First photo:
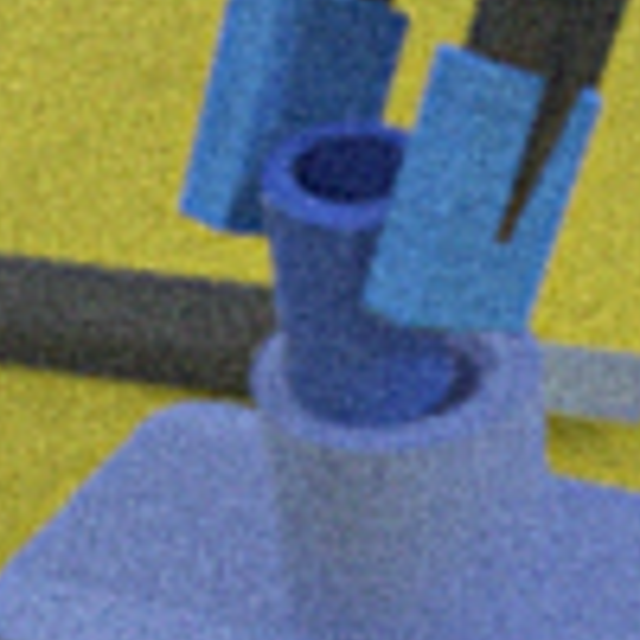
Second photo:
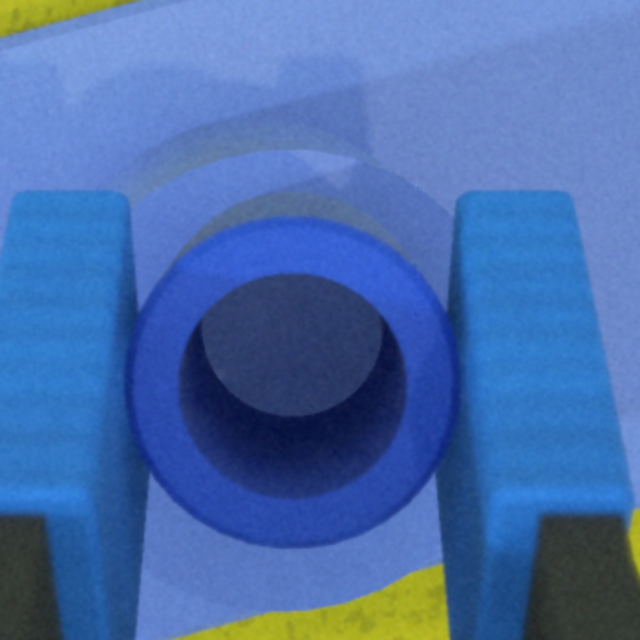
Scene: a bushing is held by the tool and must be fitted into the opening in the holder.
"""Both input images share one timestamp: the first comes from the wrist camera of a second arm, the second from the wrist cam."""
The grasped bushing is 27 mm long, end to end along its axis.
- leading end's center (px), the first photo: (367, 375)
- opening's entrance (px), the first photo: (397, 366)
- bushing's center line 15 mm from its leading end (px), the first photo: (359, 263)
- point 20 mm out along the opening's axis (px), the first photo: (381, 206)
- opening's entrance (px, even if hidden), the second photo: (286, 388)
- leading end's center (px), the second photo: (292, 327)
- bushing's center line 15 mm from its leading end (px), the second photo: (292, 357)
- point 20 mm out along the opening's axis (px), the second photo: (317, 459)
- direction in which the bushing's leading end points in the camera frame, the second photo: [0.00, -0.20, 0.98]
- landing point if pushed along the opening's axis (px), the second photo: (290, 323)
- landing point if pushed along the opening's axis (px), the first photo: (368, 384)

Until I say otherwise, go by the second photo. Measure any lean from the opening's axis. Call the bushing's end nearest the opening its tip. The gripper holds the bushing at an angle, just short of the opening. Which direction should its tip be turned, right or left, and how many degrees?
Left, 6 degrees

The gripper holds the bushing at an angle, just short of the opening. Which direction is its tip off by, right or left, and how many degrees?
Right, 6 degrees

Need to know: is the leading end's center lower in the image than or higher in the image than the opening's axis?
higher

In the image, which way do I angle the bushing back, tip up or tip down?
Tip up

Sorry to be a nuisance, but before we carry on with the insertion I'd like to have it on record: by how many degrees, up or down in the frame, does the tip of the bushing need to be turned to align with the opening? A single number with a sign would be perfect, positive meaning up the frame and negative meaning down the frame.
+3°

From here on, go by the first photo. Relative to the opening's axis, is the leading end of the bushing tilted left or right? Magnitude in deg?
2° left
